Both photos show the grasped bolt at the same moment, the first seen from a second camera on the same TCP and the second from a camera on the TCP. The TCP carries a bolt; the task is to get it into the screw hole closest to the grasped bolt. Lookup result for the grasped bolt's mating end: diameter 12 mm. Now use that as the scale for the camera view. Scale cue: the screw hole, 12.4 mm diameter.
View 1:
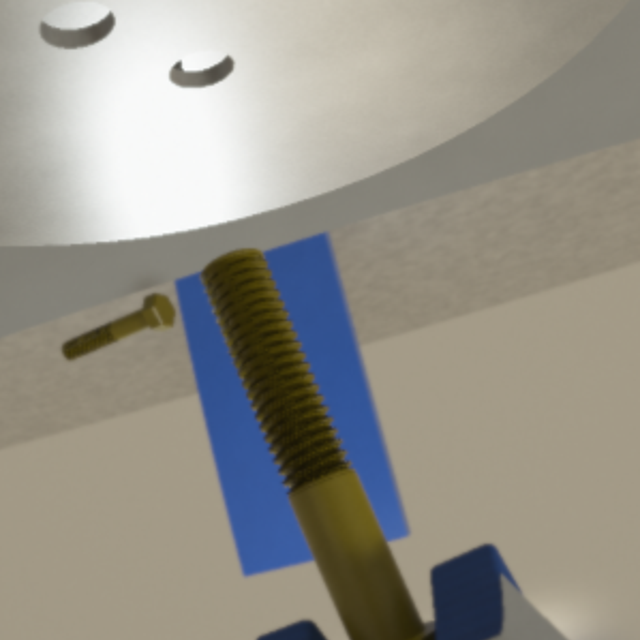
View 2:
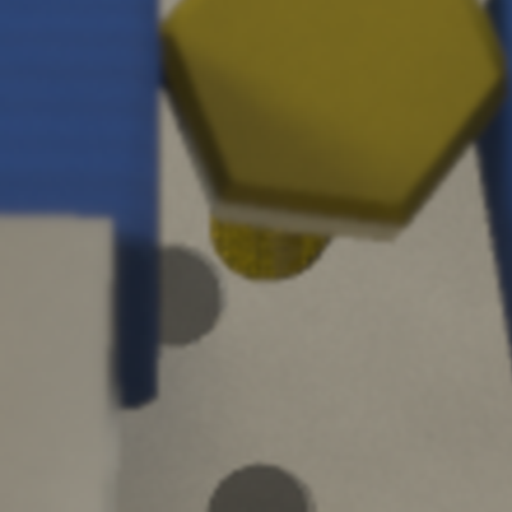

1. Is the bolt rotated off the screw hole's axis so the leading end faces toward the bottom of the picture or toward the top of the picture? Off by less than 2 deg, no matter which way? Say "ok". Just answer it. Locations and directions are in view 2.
ok
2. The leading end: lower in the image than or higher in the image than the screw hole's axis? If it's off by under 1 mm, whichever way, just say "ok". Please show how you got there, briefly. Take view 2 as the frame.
Leading end at [269, 225], screw hole at [174, 295]
Gap along the axis ≈ 36.2 mm
Pushed straight in, it lands at [204, 266]
Its miss has a component of 29.3 px toward the top of the picture
Scale that way ≈ 8.27 px/mm
Offset = 29.3 / 8.27 = 3.5 mm
Answer: Higher
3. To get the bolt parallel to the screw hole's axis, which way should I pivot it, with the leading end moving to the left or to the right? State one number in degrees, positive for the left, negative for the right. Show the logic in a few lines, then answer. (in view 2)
Leading end at [269, 225]
50 mm back along its center line: [305, 136]
If it were straight, that would be at [411, 129]
The difference has a component of 104.8 px to the left
At about 13.68 px/mm, that's 104.8 / 13.68 = 7.7 mm
Its rear end leans asin(7.7 / 50) = 9° that way, so its leading end points to the right
Answer: +9
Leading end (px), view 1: [231, 264]
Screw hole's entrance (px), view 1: [201, 70]
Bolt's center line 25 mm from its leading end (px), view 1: [285, 398]
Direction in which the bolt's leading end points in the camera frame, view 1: [-0.40, -0.88, 0.27]
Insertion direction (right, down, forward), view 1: [-0.26, -0.94, 0.24]
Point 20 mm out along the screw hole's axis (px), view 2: [204, 277]
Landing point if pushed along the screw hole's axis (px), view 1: [192, 85]
